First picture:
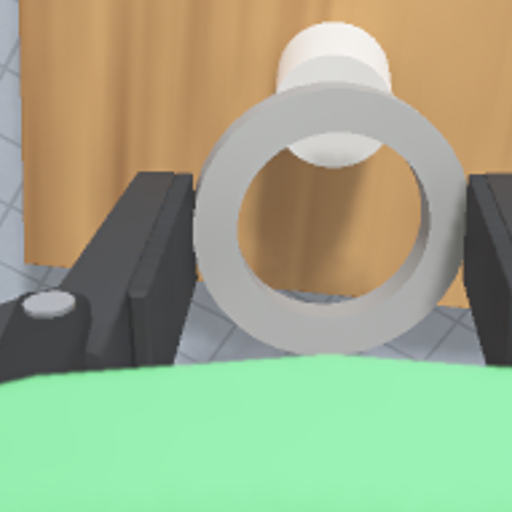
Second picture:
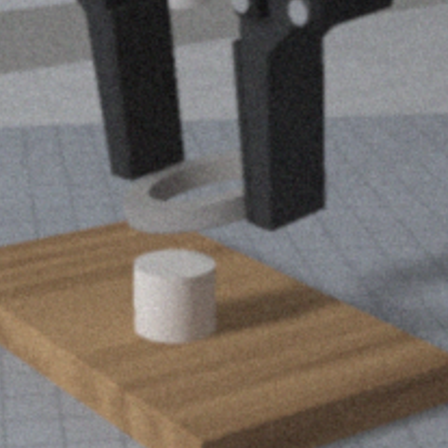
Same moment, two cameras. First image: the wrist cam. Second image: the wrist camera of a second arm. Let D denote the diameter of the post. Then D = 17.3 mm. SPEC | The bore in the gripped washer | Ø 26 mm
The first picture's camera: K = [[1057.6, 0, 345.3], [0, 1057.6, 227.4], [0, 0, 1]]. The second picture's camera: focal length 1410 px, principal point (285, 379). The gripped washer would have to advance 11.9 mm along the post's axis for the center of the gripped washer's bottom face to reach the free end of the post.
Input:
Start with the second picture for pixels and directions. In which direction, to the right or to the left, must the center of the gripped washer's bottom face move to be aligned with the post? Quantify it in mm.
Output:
Left, 8 mm

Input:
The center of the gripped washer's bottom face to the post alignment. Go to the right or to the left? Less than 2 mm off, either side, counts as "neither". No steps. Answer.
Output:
Left

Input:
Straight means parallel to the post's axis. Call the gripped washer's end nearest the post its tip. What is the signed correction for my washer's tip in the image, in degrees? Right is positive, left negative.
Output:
-13°

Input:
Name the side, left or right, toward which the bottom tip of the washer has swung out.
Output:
right

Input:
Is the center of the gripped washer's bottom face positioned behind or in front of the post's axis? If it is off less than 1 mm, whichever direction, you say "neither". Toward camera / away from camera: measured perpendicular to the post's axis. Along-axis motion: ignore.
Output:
Behind
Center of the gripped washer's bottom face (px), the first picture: (329, 216)
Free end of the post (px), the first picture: (333, 112)
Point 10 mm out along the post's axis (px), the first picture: (333, 141)
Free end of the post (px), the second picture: (174, 263)
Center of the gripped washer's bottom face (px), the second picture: (213, 200)
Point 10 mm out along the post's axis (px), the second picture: (174, 218)
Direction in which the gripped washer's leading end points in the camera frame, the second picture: [0.21, 0.89, 0.41]
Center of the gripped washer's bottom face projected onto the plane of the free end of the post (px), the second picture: (213, 253)
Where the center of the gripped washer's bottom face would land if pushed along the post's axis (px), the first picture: (329, 178)

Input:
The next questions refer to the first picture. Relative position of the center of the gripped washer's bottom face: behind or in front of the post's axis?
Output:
Behind

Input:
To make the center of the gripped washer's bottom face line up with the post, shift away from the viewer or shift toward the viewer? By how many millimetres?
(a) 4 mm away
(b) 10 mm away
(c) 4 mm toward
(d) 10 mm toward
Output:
d
